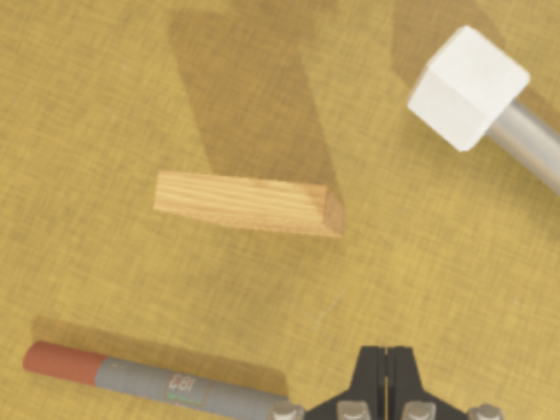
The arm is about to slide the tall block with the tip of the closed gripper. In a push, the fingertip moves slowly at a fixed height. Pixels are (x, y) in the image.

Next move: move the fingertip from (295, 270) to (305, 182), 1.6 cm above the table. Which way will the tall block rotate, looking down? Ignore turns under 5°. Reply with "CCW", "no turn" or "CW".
CCW
